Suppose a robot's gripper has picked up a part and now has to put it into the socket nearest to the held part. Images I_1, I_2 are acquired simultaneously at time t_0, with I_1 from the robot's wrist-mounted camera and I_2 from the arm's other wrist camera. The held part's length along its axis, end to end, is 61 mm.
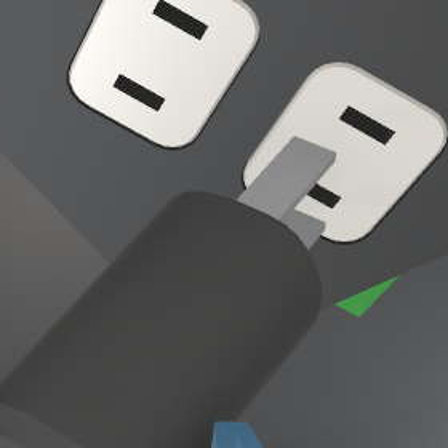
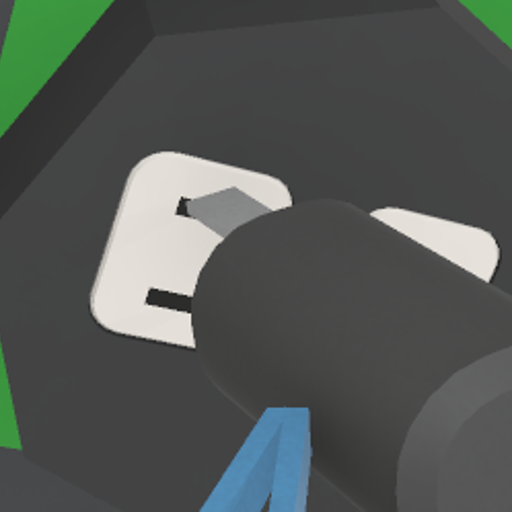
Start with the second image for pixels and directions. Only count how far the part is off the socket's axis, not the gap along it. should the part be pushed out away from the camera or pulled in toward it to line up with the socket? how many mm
pushed out away from the camera, 2.0 mm

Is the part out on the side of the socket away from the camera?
No

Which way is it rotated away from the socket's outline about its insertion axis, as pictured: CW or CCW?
CCW

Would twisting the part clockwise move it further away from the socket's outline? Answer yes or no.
No

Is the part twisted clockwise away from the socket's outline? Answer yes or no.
No

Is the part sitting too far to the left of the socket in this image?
No

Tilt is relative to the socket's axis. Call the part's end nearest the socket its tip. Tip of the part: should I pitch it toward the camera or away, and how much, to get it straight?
Toward, 5°

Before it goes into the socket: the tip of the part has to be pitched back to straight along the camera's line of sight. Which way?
Toward the lens

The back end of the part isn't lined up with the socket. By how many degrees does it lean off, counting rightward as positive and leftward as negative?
+20°
